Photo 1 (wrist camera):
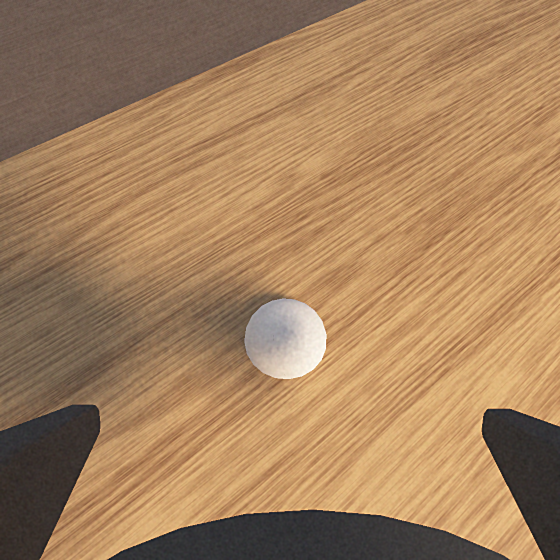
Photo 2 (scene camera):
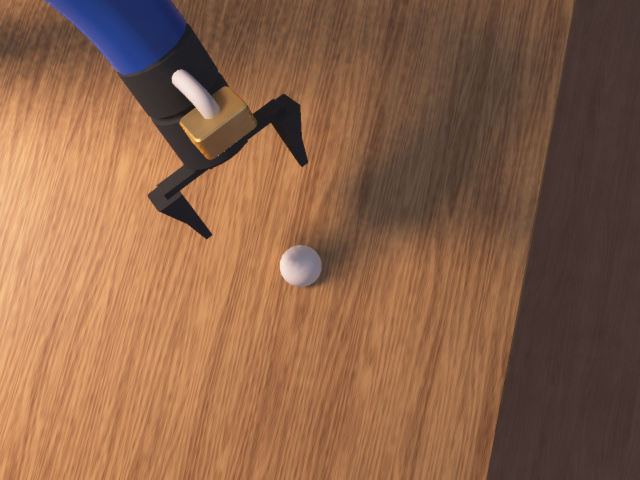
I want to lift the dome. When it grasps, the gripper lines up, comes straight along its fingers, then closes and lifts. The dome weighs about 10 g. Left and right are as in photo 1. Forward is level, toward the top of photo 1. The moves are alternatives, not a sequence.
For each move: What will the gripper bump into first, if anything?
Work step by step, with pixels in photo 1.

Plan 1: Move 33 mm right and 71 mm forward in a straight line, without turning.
Path of the gripper's tip: (291, 420) to (383, 208)
Height above the table: 84 mm to 84 mm
Nothing is in the way.
Answer: Nothing

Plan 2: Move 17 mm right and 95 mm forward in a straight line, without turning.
Path of the gripper's tip: (291, 420) to (334, 159)
Height above the table: 84 mm to 84 mm
Nothing is in the way.
Answer: Nothing
